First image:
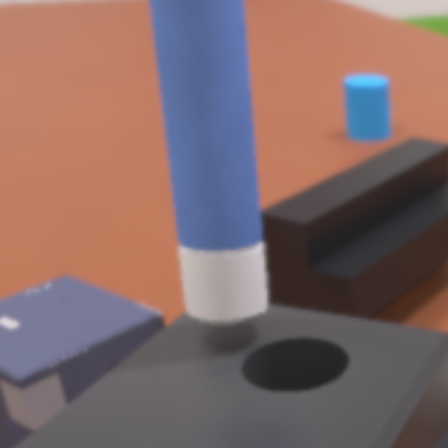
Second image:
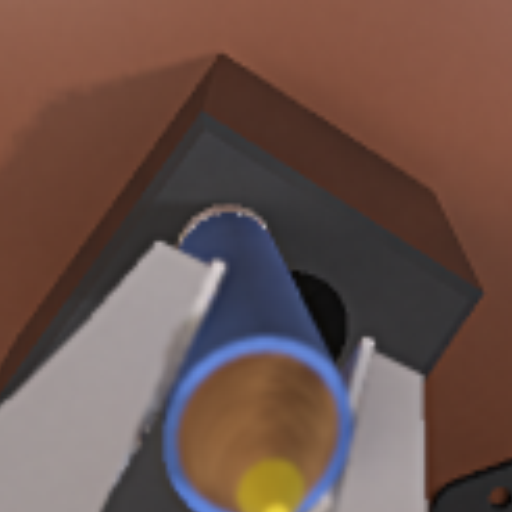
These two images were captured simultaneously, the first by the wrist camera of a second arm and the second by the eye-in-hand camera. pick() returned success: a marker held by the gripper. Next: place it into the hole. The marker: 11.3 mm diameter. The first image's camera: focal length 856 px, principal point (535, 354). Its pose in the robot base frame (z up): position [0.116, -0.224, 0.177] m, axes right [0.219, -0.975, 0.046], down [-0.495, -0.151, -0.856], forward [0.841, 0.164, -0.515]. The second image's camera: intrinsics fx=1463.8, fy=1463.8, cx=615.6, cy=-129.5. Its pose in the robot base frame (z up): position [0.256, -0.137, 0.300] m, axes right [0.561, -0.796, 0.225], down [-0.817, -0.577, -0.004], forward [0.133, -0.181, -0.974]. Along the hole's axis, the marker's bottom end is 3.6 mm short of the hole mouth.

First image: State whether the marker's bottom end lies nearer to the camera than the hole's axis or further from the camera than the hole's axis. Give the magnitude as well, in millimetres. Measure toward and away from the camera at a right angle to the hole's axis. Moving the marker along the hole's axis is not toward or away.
Further, 10.7 mm
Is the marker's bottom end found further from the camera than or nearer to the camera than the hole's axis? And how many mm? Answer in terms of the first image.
Further, 10.7 mm
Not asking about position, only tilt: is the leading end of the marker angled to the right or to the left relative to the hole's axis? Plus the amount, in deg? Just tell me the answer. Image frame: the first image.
Left, 3°
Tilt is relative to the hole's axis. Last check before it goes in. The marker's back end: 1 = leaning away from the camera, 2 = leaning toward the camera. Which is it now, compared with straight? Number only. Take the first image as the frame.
1
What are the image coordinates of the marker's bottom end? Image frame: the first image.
(228, 313)
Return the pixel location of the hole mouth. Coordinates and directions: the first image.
(296, 363)
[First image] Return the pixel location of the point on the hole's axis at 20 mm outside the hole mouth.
(280, 232)
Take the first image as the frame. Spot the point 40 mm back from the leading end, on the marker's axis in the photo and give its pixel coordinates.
(199, 21)
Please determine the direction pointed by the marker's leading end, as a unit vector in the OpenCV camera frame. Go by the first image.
[-0.05, 0.92, 0.39]
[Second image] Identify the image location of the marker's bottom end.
(224, 251)
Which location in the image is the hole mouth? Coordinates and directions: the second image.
(288, 330)
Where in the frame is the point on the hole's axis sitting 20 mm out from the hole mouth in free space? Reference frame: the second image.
(289, 383)
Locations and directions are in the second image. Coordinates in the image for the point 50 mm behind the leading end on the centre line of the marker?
(237, 317)
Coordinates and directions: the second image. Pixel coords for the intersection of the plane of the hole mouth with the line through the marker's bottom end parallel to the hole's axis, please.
(225, 243)
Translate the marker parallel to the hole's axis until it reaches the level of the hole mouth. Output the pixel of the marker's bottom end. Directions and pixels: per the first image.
(231, 334)
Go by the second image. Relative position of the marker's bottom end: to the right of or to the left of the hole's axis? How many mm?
Left, 8.1 mm
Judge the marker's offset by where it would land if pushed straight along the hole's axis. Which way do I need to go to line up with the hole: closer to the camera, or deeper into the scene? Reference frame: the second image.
Deeper into the scene.
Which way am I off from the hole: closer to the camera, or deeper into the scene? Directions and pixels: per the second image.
Closer to the camera.
